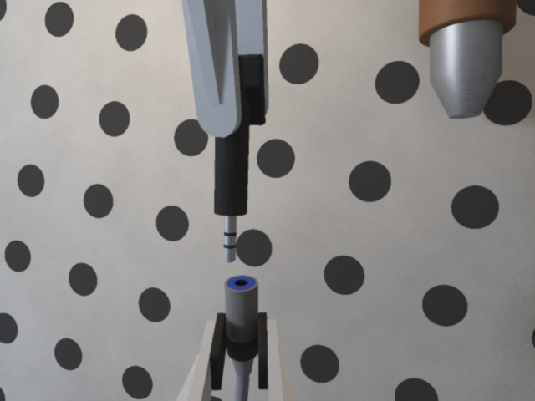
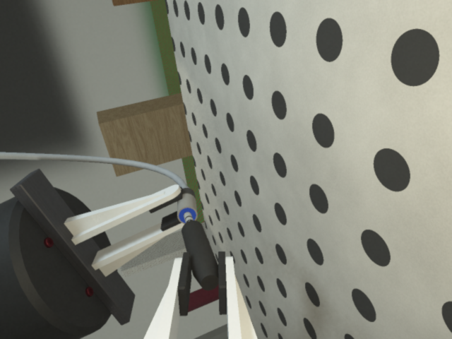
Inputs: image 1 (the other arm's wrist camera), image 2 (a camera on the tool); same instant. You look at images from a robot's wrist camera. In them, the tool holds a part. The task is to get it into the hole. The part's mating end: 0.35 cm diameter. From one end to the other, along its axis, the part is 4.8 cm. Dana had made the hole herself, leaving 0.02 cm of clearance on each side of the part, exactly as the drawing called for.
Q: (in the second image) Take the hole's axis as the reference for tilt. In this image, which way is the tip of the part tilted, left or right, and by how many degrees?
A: Left, 7 degrees
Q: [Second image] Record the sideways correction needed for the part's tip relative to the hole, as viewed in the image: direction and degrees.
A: Right, 7°
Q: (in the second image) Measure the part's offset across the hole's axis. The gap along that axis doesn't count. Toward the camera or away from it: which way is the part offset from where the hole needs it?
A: Toward
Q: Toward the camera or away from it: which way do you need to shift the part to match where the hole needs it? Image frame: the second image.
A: Away
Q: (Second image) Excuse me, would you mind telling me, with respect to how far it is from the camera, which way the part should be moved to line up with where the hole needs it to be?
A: Farther from the camera
